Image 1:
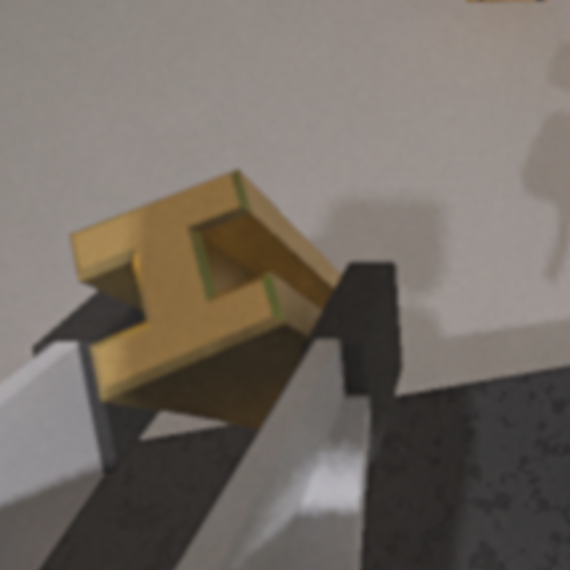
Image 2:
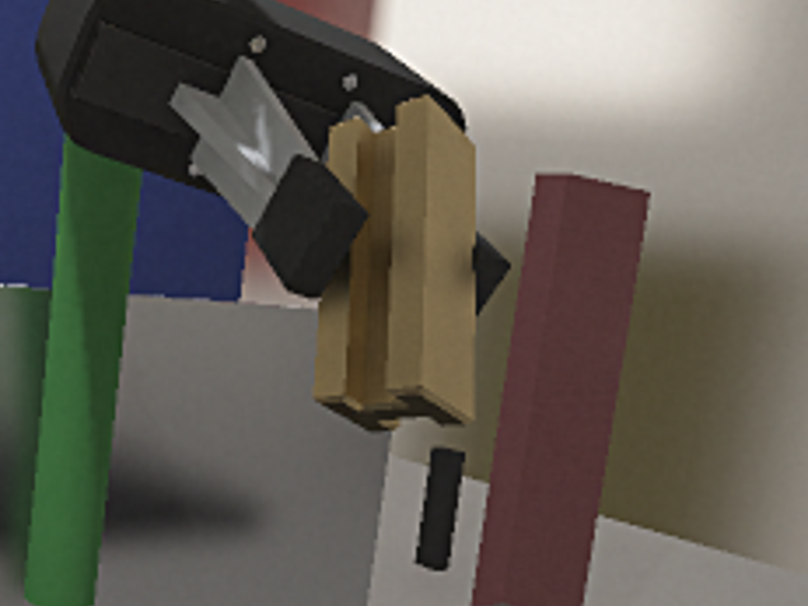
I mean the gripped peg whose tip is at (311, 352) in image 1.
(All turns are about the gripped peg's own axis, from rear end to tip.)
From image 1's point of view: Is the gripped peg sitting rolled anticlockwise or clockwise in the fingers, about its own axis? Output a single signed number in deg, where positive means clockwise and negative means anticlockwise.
-24

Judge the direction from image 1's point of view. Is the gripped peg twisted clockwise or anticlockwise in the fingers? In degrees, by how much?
24° anticlockwise
